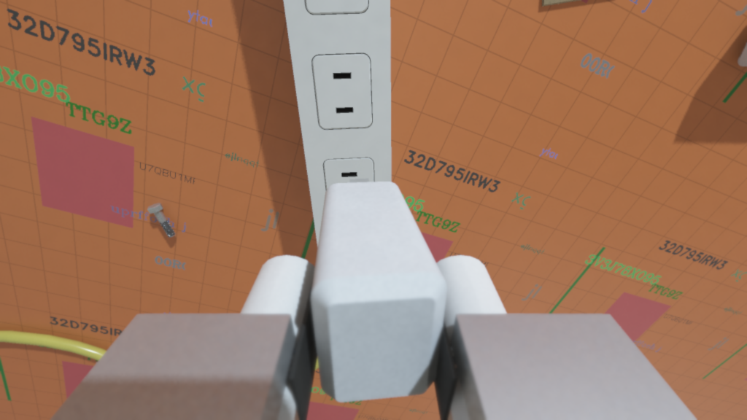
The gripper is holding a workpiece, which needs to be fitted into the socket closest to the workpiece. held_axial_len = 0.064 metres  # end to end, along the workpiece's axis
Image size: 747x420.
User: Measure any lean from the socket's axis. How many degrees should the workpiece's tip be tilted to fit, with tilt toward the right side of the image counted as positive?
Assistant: 3°
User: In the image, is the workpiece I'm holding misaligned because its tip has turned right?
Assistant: No
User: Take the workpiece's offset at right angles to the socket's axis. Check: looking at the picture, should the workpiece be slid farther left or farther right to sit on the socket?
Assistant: Farther left
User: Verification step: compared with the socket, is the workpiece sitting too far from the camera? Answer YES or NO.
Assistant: NO
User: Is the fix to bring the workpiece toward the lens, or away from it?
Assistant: Away from the lens, 9.9 mm.
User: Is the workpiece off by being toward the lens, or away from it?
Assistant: Toward the lens, 9.9 mm.
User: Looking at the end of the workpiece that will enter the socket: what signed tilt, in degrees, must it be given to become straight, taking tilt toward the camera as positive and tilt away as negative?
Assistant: 3°
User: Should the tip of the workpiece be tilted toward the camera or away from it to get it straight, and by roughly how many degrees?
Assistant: Toward the camera, 3°
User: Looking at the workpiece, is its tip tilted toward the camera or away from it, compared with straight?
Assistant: away
